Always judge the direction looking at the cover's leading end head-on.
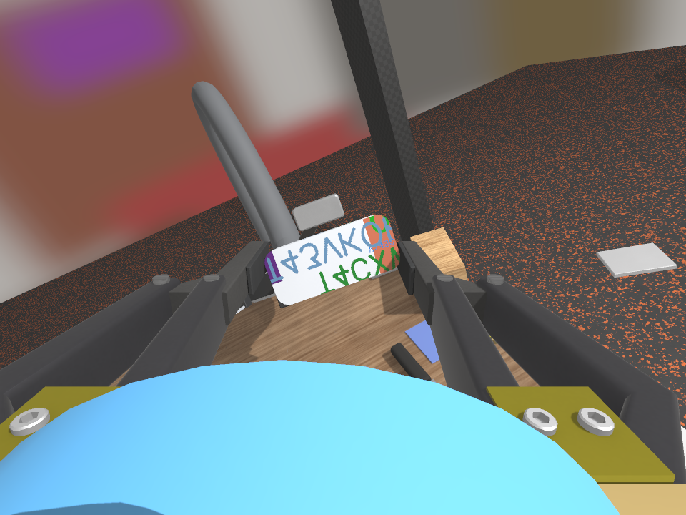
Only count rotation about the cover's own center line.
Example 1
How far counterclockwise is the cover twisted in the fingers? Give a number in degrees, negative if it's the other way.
-19
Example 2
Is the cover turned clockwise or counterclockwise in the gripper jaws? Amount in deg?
Clockwise, 19°
